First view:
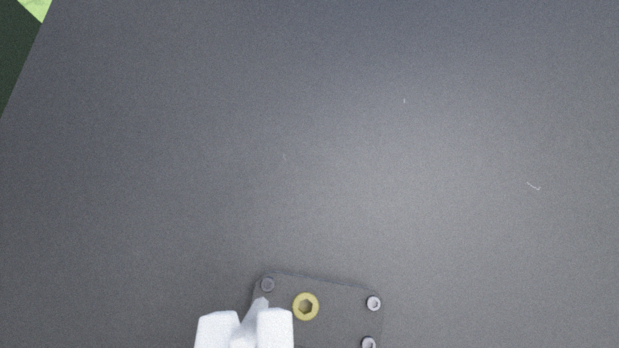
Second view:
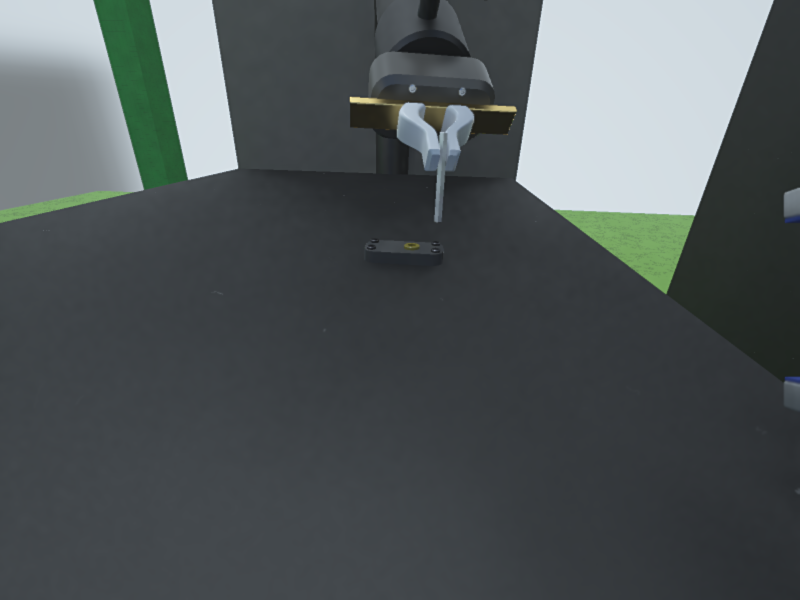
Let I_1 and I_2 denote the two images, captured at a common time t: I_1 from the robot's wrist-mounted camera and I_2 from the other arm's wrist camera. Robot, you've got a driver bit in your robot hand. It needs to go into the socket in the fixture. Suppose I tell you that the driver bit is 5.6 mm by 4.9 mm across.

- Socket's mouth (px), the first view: [305, 306]
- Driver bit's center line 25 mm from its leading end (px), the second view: [440, 184]
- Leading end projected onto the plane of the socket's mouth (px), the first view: [264, 297]
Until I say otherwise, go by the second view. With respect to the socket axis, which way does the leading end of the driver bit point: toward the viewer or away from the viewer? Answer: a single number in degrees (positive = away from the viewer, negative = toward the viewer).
0
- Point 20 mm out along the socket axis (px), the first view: [308, 316]
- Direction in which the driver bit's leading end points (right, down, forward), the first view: [-0.07, 0.23, 0.97]
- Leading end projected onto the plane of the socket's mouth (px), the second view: [436, 246]
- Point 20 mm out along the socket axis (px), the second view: [412, 217]
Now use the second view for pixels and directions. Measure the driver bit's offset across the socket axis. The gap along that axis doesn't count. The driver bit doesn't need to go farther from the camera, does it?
Yes, it does.
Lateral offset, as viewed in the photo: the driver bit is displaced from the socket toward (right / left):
Right
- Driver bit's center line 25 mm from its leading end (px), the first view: [254, 319]
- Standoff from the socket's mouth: 17.9 mm
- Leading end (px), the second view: [437, 221]
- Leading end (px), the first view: [261, 304]
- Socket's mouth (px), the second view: [411, 245]
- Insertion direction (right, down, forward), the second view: [-0.02, 0.90, 0.43]
